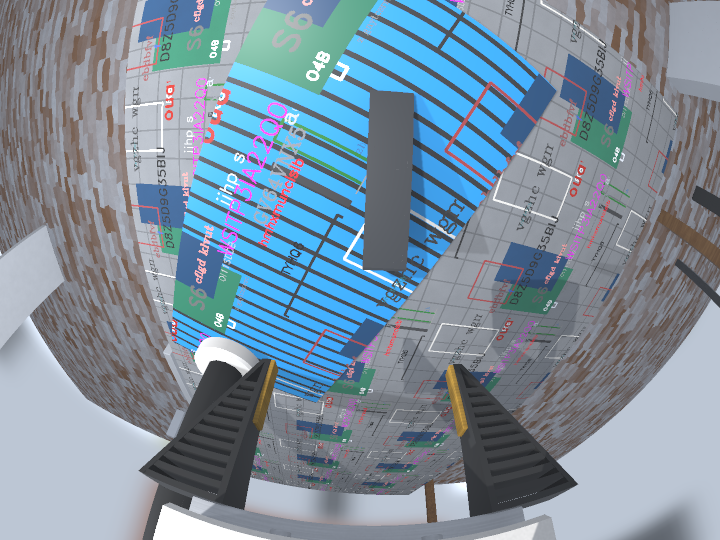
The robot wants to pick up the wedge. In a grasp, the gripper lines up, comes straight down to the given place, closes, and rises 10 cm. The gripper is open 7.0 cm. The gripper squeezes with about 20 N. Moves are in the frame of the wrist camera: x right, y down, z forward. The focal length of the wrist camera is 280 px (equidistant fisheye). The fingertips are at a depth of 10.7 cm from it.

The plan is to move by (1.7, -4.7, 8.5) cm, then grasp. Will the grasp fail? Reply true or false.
false

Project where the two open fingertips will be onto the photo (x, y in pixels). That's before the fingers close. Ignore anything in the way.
(335, 258) and (435, 261)

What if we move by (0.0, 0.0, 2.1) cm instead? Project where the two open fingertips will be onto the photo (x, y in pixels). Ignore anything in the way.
(289, 350) and (434, 355)

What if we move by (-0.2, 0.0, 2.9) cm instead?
(289, 346) and (426, 350)
